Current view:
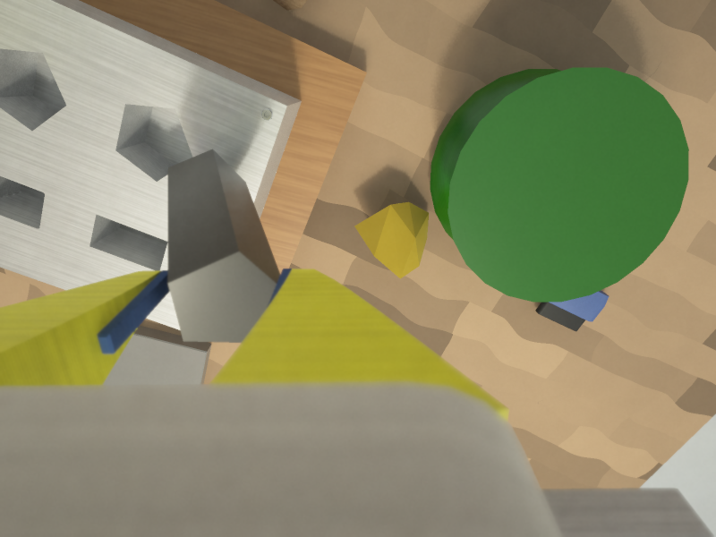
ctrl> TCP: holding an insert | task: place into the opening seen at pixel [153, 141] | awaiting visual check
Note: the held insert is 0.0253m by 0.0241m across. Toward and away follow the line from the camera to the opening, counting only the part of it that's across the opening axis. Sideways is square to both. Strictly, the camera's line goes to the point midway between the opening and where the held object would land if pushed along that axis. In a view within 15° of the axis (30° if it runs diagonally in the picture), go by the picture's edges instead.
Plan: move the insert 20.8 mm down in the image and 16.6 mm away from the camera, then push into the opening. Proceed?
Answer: Not yet. That move goes the wrong way. Tilt the insert's tail end 17° up in the image and 15° away from the camera, pivoting on its tip. Twist it 24° clockwise, as seen from its tail end. Shift the insert 20.8 mm up in the image and 16.6 mm away from the camera. Then slide it straight in.
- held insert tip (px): (206, 186)
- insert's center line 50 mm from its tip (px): (219, 258)
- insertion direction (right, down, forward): [0.00, -0.40, 0.92]
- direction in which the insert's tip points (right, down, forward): [-0.33, -0.52, 0.78]
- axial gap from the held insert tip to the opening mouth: 17.8 mm
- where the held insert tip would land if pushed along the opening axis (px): (221, 176)
